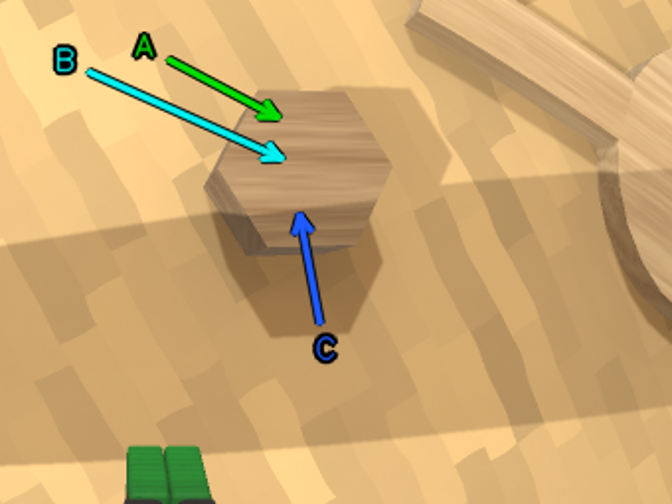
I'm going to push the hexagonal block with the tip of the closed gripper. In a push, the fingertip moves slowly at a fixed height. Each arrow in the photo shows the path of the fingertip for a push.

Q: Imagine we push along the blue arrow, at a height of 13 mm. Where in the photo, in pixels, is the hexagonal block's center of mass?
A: (294, 177)

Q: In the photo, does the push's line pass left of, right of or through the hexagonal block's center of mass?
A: Through it

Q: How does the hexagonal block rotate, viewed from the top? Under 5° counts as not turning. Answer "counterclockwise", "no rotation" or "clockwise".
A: no rotation
